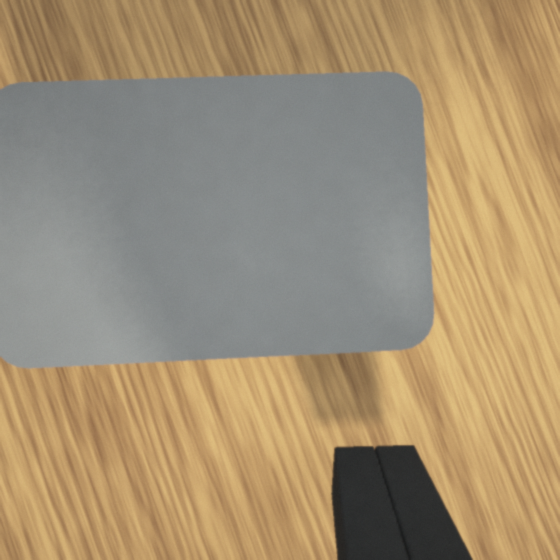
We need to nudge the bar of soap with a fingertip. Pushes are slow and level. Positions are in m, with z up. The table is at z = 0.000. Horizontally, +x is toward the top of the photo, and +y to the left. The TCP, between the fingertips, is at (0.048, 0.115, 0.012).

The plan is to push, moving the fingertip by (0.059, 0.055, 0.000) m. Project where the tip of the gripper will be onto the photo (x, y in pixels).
(133, 211)

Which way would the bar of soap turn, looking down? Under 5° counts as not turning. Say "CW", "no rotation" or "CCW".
CW
